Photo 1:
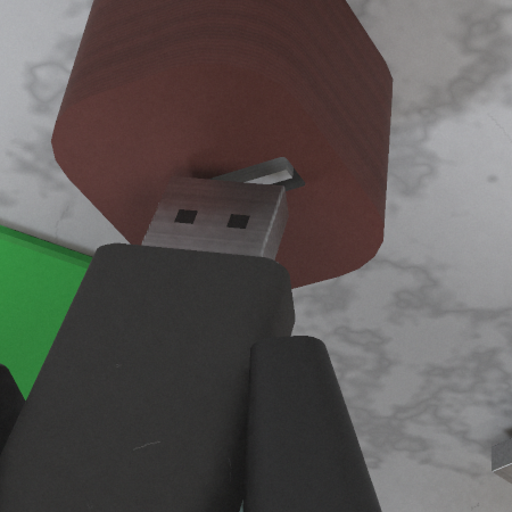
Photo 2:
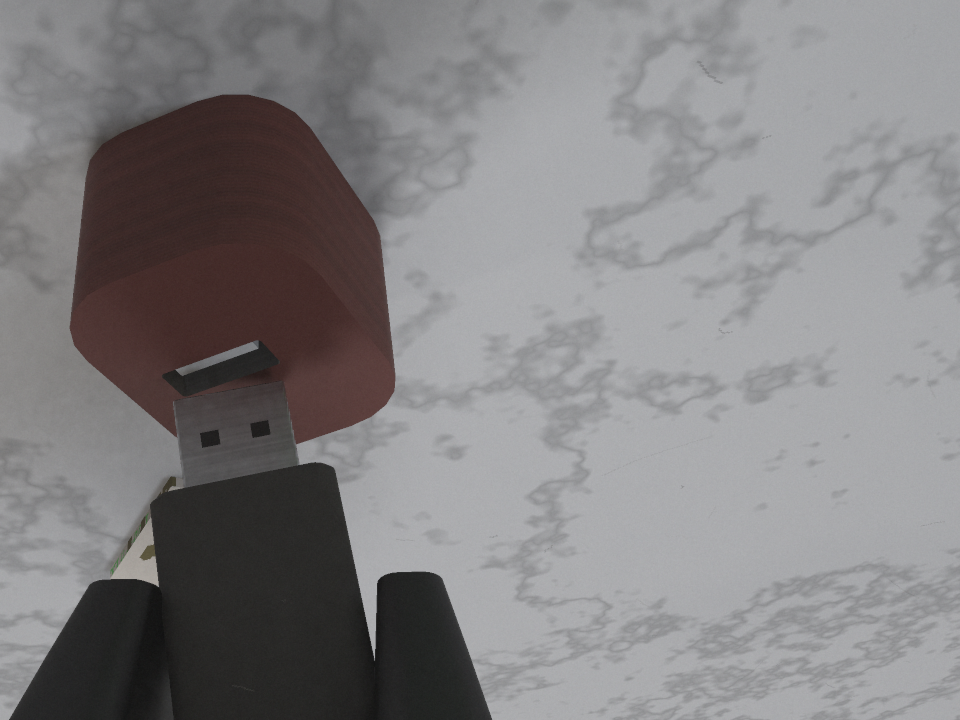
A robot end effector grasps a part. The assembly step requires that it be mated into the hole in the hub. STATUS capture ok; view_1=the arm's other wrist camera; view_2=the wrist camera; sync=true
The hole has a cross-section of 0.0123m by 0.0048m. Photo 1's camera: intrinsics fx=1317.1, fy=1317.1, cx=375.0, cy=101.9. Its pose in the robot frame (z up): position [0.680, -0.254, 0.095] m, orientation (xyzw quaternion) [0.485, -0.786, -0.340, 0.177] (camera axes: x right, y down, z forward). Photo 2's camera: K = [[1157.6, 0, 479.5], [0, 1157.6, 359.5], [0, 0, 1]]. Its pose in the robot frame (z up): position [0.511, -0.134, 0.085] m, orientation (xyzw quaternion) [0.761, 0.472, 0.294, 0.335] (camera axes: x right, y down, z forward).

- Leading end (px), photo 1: (230, 195)
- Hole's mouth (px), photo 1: (244, 186)
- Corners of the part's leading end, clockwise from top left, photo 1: (170, 174), (285, 184), (289, 216), (176, 206)
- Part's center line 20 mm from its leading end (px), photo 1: (172, 348)
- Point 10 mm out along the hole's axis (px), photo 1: (231, 262)
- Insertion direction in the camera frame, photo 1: [0.05, -0.71, 0.71]
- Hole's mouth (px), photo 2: (220, 369)
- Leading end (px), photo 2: (231, 399)
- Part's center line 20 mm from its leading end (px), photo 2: (257, 565)
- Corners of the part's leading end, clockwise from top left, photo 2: (172, 399), (283, 378), (287, 399), (179, 420)
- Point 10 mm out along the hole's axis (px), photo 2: (220, 444)
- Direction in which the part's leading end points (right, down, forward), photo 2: [-0.25, -0.82, 0.51]
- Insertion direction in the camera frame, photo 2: [-0.13, -0.79, 0.60]
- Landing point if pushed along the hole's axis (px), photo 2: (230, 378)
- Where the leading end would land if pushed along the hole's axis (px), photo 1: (233, 174)

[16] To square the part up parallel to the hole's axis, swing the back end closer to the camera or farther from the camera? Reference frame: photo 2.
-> Closer

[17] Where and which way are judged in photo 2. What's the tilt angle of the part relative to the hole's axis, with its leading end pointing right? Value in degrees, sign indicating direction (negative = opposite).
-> -8

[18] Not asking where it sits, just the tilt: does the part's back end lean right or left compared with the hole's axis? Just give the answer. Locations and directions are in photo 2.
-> Right

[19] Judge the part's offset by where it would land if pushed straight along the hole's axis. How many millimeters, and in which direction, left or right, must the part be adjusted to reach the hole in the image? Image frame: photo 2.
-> 1.1 mm, left

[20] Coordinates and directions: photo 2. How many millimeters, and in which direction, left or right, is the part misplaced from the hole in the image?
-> 1.1 mm, right

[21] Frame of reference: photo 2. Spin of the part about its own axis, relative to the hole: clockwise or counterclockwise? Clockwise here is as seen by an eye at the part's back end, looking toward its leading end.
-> Clockwise

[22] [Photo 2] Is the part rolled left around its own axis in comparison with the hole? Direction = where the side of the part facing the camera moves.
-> No

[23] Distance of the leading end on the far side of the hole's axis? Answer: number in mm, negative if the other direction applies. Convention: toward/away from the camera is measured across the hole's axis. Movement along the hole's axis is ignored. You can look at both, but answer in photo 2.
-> 1.7

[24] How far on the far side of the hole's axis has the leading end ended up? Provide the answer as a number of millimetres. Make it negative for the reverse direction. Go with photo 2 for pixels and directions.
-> 1.7
